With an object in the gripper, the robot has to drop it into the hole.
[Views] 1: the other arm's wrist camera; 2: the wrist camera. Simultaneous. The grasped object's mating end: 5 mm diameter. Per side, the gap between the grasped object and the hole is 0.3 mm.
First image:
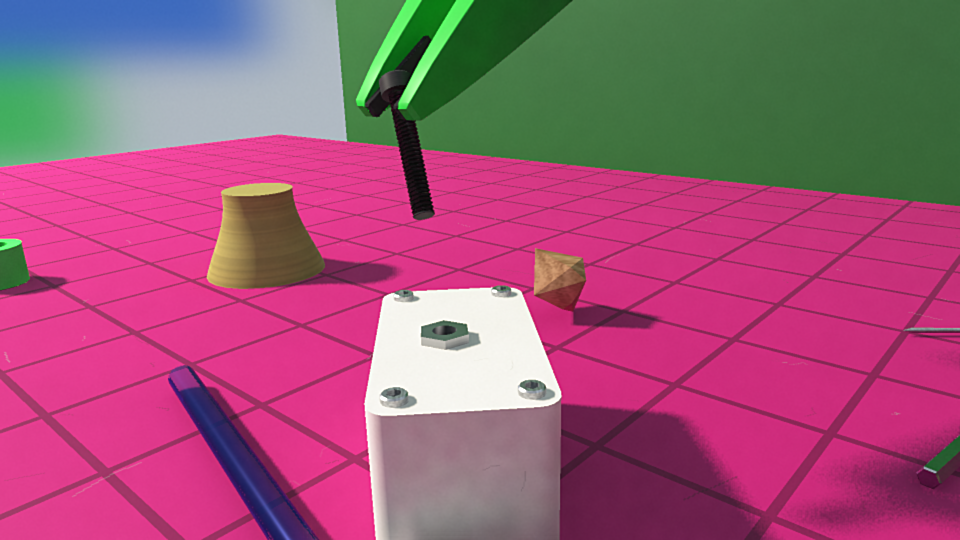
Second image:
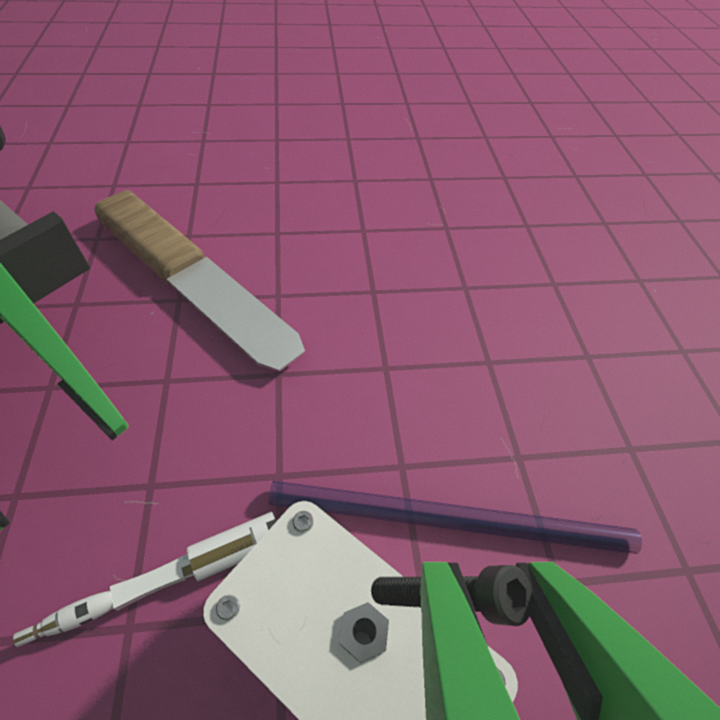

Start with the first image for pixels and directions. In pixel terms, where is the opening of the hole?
(444, 330)

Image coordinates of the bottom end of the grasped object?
(424, 216)

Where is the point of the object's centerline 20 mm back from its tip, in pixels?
(406, 131)

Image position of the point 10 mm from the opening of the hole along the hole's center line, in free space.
(442, 288)

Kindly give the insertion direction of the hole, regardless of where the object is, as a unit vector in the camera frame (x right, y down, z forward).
[0.02, 0.95, 0.30]

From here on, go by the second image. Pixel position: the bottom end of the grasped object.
(380, 590)

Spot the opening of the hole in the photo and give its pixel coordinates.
(364, 631)

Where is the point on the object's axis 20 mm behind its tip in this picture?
(452, 593)

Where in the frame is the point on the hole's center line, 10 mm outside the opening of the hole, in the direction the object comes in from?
(366, 623)

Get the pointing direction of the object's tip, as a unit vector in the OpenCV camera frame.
[-0.53, 0.34, 0.78]

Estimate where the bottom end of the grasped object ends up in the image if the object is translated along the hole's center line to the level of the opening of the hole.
(371, 617)

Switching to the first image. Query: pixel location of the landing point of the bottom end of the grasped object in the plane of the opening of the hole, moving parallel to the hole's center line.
(429, 331)

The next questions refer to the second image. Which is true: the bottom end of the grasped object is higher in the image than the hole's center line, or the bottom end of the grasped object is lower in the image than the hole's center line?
Higher

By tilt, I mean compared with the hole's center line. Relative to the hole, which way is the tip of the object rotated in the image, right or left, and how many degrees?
Left, 30 degrees

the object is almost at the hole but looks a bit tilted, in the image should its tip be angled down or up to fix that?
its tip should be angled down.
